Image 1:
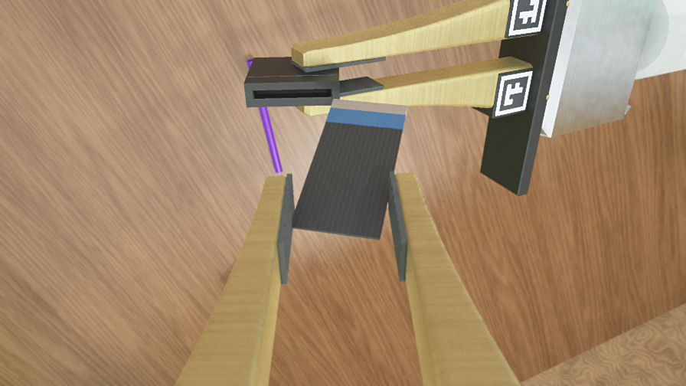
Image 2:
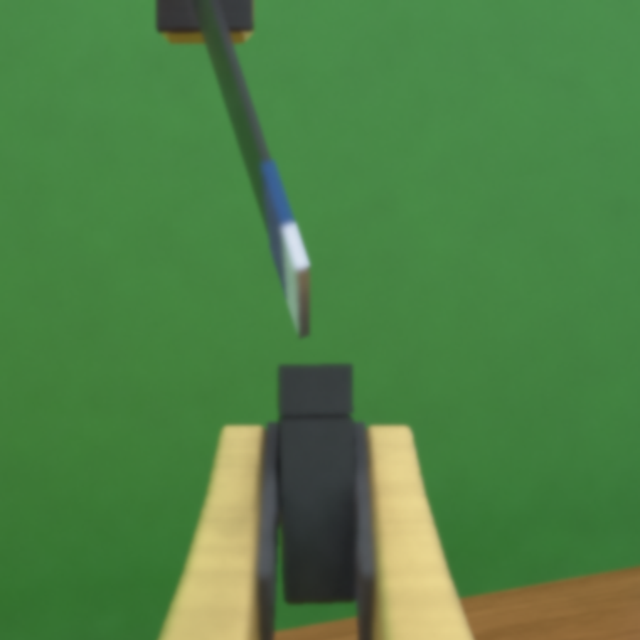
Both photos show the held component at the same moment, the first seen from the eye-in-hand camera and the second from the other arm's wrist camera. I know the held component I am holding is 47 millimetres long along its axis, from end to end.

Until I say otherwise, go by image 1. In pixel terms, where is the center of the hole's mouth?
[292, 94]
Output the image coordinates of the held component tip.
[370, 103]
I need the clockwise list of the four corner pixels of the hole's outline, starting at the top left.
[253, 91], [330, 89], [331, 97], [254, 99]
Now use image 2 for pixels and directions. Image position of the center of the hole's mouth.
[310, 368]
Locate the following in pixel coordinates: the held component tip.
[303, 305]
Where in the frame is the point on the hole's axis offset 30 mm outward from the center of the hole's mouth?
[304, 95]
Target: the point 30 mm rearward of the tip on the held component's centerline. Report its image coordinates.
[210, 23]
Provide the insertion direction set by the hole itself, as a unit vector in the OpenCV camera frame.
[0.02, 1.00, 0.02]
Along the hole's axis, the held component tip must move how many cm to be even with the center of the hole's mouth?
0.52 cm
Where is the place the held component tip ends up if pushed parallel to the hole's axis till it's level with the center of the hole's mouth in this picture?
[305, 361]
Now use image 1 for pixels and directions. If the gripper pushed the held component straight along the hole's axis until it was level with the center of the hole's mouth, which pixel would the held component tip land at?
[369, 96]
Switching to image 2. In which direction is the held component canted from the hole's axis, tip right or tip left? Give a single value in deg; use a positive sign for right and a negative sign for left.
+16
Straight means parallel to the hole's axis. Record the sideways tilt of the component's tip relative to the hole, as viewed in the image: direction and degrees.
Right, 16°
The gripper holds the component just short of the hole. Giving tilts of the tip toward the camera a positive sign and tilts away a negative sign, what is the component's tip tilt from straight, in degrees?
+13°
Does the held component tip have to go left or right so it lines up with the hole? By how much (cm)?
right, 0.06 cm
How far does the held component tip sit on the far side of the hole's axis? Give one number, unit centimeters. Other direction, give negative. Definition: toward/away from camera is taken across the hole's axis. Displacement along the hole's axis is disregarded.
-2.21
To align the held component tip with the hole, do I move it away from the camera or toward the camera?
away
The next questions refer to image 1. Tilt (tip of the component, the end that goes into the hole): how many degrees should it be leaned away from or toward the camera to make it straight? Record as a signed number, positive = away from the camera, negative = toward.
17°
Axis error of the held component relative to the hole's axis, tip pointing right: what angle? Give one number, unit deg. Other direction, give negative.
+12
